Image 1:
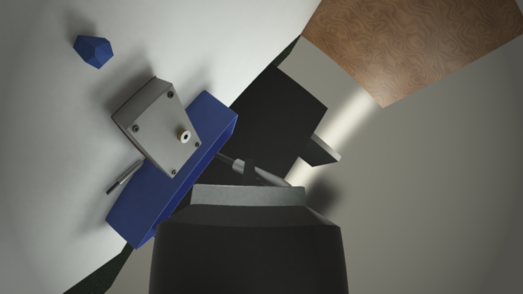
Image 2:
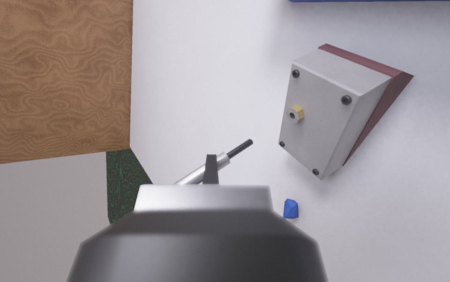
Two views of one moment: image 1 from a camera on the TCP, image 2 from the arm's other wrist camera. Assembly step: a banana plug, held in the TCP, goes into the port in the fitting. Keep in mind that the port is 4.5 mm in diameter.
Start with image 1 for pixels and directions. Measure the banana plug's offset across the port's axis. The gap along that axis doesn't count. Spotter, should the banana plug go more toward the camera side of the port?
No
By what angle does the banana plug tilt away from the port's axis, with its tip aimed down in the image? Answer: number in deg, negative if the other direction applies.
3
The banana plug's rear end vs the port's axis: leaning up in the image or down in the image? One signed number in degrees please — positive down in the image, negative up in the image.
-3
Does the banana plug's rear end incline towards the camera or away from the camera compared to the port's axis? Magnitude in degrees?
7° towards
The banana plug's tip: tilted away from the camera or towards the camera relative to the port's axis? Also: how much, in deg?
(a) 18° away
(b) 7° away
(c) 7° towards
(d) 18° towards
b
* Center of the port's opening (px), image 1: (185, 136)
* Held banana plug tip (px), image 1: (215, 154)
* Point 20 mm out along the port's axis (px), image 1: (203, 147)
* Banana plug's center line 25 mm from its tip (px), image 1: (245, 168)
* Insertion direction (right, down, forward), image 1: [-0.85, -0.41, 0.32]
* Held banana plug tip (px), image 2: (251, 140)
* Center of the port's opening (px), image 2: (292, 115)
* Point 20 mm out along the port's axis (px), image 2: (268, 128)
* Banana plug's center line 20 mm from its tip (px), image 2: (223, 159)
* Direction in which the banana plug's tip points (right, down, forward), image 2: [0.82, -0.52, 0.23]
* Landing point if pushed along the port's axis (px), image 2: (292, 118)
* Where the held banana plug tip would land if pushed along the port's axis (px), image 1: (184, 136)
